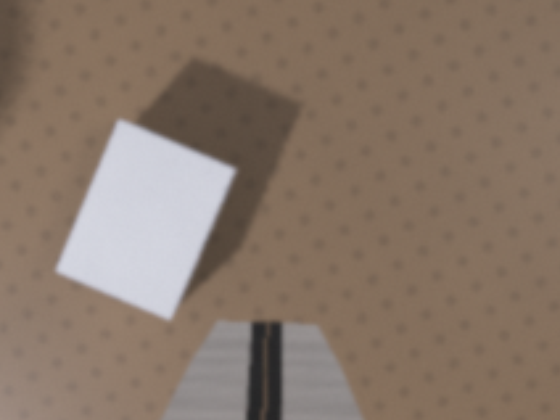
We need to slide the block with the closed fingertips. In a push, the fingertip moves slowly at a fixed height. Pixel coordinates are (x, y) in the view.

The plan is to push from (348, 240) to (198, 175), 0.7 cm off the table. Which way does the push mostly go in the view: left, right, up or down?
left

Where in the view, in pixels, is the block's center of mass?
(150, 217)

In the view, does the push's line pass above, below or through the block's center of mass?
Above it

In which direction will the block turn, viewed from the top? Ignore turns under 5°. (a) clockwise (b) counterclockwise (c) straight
b
